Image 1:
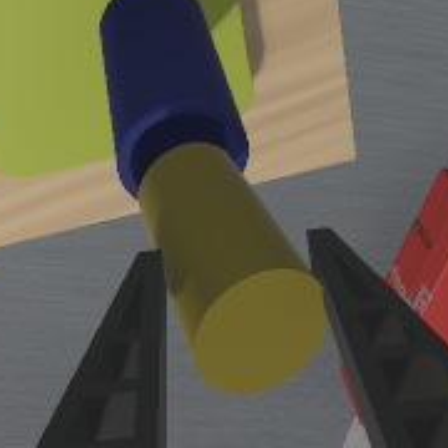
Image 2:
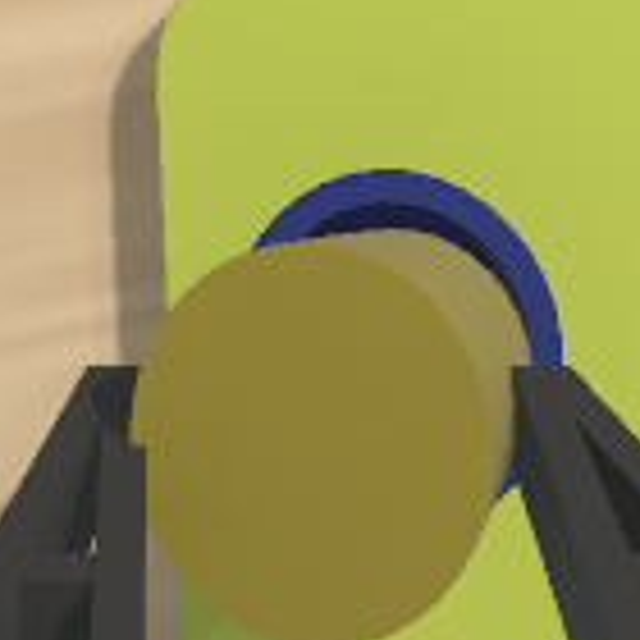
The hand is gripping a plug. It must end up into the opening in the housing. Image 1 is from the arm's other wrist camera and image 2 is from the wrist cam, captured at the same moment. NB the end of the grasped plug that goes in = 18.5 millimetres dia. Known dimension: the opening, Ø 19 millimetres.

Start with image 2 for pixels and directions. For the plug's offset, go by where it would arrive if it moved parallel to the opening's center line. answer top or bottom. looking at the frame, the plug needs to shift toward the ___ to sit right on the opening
top
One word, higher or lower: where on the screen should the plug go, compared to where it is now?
higher
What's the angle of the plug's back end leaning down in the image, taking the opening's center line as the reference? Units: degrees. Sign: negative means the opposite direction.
2.6
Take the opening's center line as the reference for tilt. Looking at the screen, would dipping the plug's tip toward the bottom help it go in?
Yes
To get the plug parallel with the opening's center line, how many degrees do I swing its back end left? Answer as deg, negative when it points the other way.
-9.7
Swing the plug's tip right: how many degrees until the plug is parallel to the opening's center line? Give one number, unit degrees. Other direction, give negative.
-9.7
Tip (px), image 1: (188, 188)
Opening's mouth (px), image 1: (183, 159)
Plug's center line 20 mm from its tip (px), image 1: (233, 274)
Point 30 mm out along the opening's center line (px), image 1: (217, 300)
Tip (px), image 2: (401, 367)
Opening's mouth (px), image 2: (393, 347)
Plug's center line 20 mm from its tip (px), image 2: (345, 411)
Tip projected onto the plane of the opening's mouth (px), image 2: (400, 358)
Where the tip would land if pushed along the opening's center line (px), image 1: (180, 156)
